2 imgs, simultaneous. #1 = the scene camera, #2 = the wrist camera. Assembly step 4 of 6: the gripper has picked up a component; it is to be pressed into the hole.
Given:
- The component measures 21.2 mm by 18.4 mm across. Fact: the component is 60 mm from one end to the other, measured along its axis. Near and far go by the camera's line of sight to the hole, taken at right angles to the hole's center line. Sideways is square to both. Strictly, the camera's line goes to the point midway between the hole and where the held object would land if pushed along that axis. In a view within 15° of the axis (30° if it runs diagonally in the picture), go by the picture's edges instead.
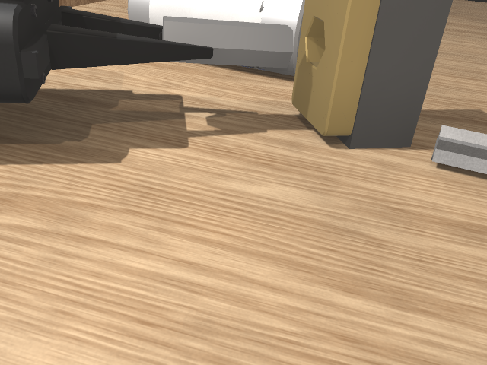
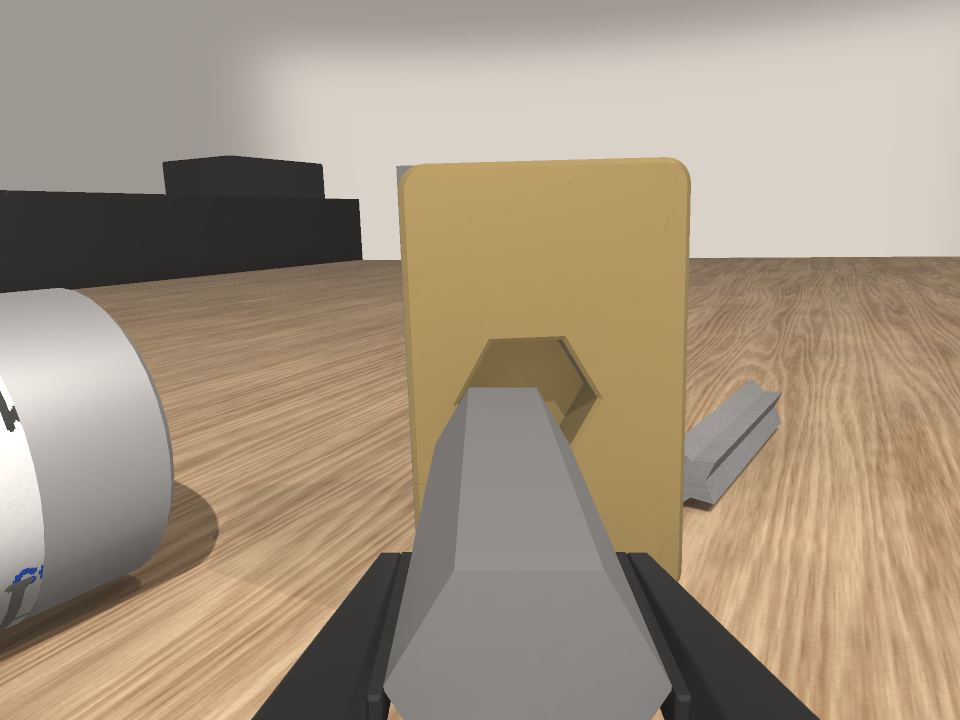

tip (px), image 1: [287, 46]
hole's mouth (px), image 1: [314, 42]
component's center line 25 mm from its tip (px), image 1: [237, 43]
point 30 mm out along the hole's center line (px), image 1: [255, 40]
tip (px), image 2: [502, 443]
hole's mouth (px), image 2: [528, 402]
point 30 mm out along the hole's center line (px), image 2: [557, 459]
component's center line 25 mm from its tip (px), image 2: [508, 504]
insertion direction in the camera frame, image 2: [-0.06, -0.19, 0.98]
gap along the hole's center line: 12 mm
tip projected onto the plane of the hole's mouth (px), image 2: [496, 423]
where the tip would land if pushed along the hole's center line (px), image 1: [309, 47]
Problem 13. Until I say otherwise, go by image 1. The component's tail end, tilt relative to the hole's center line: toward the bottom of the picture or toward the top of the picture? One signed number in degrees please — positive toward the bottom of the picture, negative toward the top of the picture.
-2
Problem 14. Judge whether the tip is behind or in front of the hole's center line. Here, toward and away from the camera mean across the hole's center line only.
behind
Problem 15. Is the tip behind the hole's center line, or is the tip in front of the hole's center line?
behind
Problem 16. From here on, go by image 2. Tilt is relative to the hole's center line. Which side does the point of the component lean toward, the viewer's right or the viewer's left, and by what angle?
The viewer's right, 3°
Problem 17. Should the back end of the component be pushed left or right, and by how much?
Right, 3°
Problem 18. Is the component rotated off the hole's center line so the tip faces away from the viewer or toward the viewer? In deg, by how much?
away, 2 deg
